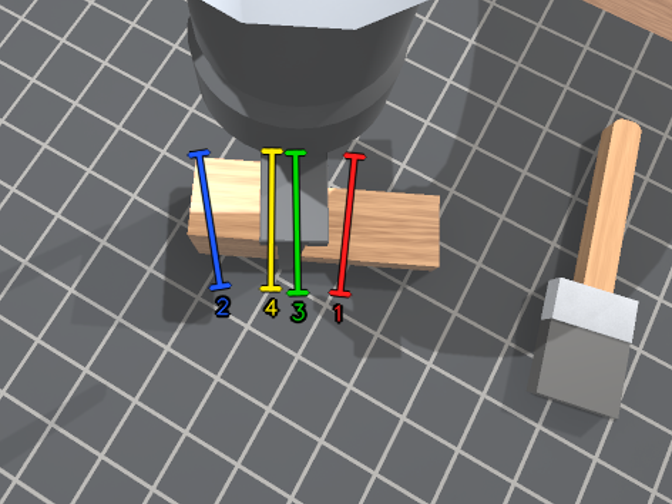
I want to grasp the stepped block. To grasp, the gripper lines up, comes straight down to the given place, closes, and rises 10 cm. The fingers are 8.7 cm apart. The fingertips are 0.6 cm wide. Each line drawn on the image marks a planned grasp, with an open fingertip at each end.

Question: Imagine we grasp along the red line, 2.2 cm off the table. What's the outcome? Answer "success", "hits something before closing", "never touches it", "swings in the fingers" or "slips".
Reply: never touches it
